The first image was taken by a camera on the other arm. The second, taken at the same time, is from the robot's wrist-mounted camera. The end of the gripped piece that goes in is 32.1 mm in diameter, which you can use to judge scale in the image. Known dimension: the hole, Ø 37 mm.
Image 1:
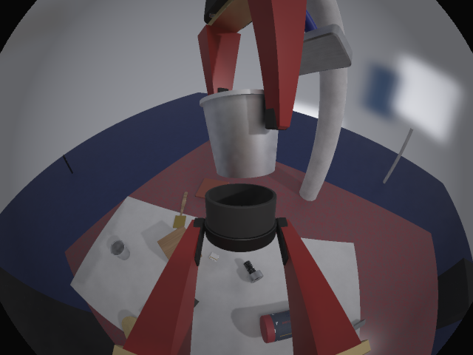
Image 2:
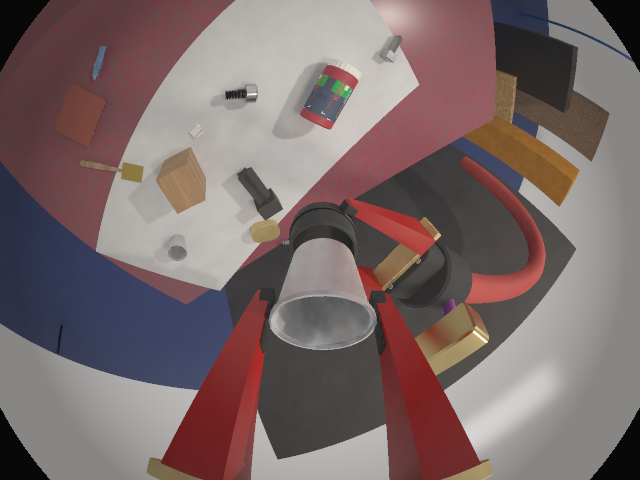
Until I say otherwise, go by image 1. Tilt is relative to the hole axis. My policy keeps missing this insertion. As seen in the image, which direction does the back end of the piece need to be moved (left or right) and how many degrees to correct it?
Right, 4 degrees
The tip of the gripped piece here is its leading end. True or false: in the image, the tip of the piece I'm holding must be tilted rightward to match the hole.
False
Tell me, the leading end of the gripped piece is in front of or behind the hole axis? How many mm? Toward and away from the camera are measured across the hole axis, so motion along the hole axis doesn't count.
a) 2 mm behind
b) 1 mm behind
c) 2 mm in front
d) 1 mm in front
a
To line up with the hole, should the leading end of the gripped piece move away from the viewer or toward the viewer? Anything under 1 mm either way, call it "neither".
toward
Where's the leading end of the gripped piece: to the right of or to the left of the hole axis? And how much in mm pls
right, 3 mm
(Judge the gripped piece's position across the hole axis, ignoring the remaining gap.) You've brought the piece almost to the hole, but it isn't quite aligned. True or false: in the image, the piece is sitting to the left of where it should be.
False
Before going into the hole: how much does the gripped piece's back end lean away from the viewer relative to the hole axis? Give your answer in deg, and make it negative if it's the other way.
-3
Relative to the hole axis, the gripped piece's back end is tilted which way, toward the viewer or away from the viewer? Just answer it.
toward
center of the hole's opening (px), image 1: (240, 193)
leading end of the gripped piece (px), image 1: (245, 169)
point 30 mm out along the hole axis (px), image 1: (241, 139)
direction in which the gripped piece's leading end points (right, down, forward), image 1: [0.07, 0.96, 0.28]
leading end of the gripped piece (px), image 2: (323, 262)
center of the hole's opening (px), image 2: (322, 253)
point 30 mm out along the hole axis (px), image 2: (322, 290)
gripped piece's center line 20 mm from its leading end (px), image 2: (322, 292)
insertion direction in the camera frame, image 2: [0.01, -0.54, 0.84]
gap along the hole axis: 13 mm
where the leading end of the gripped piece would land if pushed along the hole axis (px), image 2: (323, 248)
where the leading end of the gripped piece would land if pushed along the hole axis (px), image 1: (245, 192)
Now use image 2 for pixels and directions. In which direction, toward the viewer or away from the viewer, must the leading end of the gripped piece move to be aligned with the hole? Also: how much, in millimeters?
away, 3 mm
